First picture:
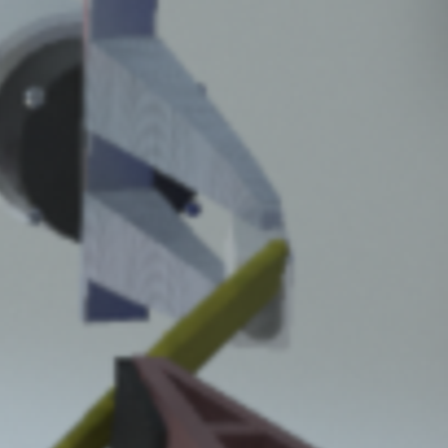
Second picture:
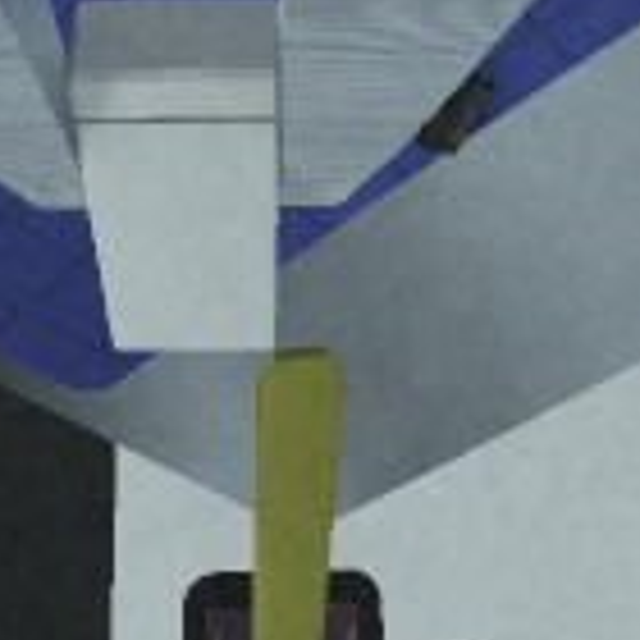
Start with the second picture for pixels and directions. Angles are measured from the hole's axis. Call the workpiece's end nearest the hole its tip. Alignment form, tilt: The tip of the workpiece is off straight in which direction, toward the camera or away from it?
The tip is off straight by 20° away from the camera.
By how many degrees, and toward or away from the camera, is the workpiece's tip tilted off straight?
20 degrees, away from the camera.
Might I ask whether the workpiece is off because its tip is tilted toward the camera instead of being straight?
No
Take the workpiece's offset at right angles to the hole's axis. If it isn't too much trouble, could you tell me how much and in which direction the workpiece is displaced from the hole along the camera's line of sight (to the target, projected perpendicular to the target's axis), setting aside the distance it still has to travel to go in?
1.8 mm away from the camera
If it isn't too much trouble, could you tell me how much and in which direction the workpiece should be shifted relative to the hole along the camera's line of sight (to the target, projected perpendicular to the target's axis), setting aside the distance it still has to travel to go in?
1.8 mm toward the camera
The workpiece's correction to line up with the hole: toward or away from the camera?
Toward
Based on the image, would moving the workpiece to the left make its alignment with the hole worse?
No
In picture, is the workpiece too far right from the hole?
Yes
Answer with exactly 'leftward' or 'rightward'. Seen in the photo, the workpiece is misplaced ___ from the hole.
rightward
